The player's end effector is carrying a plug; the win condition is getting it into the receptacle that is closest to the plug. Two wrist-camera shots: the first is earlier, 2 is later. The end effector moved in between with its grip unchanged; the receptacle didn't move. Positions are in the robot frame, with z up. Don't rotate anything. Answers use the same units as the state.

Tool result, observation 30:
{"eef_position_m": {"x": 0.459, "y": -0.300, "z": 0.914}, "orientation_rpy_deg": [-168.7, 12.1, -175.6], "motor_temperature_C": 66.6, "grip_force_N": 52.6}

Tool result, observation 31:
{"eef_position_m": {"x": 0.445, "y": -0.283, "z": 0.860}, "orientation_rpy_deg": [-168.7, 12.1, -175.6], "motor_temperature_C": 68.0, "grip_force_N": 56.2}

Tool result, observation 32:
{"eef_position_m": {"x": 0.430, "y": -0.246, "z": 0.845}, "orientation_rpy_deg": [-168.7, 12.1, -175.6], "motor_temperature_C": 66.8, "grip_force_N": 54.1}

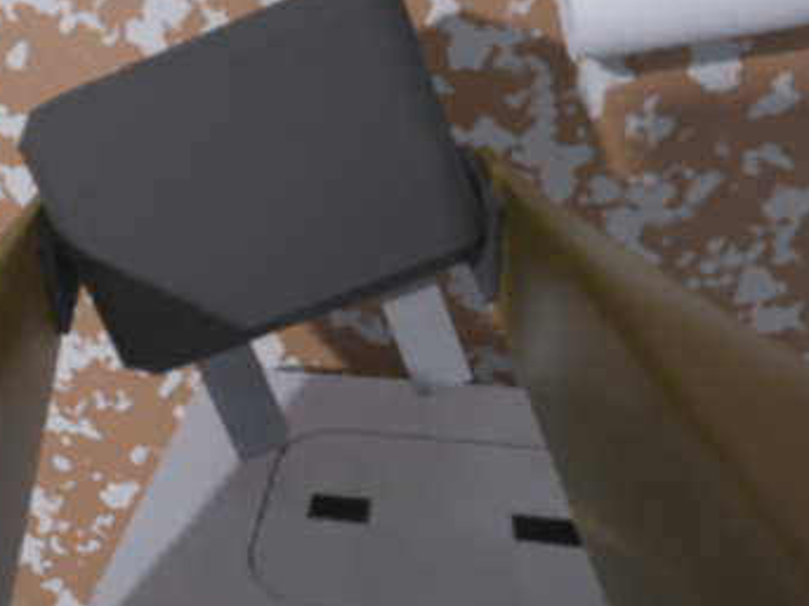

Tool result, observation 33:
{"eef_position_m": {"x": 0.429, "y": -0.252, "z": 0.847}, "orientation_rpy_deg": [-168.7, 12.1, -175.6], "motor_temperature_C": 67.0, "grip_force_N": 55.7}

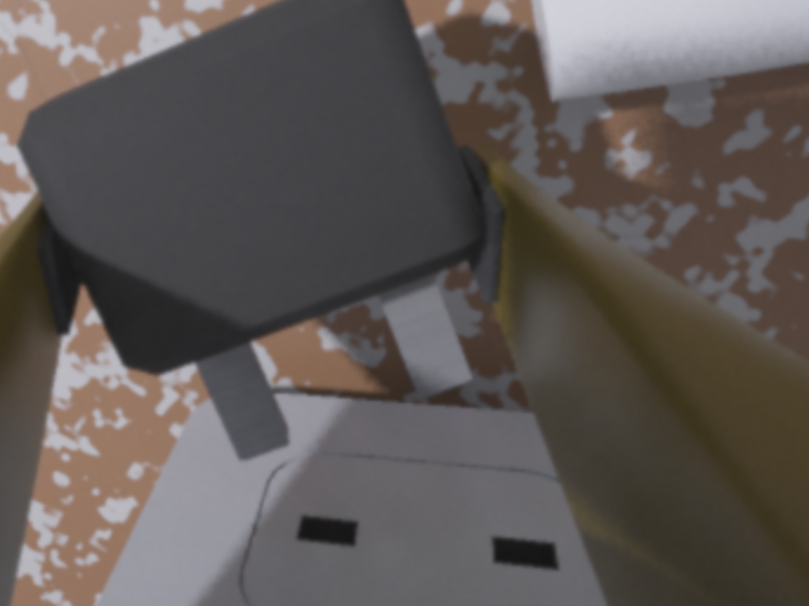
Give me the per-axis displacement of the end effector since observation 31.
{"x": -0.016, "y": 0.031, "z": -0.013}
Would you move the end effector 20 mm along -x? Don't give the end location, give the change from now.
{"x": -0.020, "y": 0.000, "z": 0.000}
